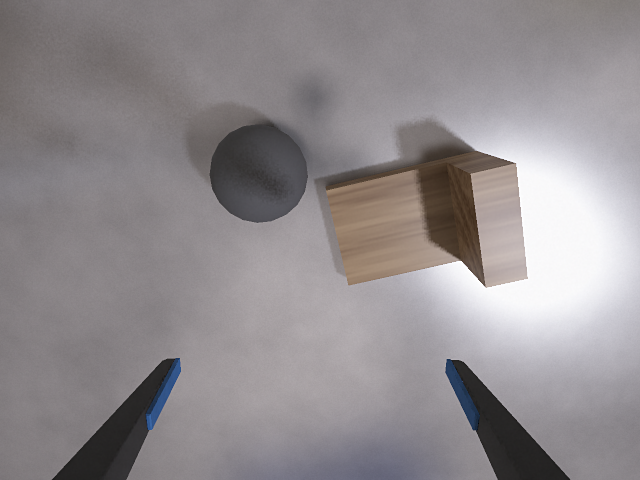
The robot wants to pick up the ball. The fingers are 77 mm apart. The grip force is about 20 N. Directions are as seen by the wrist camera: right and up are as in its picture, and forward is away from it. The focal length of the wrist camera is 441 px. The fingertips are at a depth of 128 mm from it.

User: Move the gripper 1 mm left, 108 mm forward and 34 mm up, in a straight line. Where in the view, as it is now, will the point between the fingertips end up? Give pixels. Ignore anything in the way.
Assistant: [314, 243]

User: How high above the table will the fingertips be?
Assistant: 23 mm

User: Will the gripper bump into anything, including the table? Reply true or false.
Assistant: false

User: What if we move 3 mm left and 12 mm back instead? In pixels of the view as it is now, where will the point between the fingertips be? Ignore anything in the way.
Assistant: [302, 377]

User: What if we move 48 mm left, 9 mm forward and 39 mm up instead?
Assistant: [161, 230]
